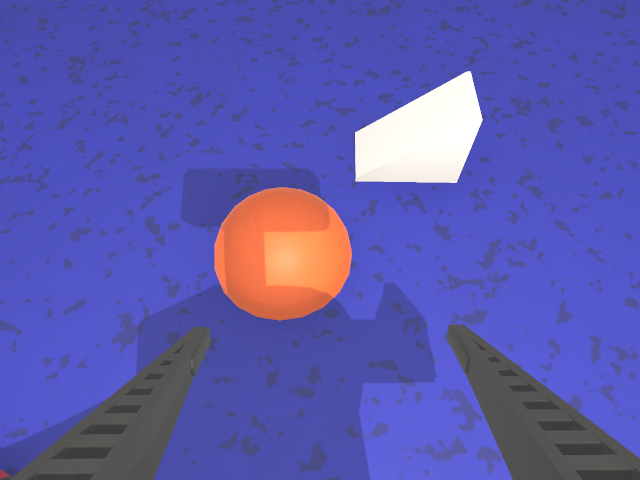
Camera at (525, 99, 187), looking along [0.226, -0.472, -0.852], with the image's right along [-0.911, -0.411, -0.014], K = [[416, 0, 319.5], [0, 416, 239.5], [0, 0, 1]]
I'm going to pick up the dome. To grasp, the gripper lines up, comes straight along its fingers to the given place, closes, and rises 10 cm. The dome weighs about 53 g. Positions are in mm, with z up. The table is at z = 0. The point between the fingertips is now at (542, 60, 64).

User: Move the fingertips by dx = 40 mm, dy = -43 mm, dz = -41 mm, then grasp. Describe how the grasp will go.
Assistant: It slips out of the fingers as they lift.
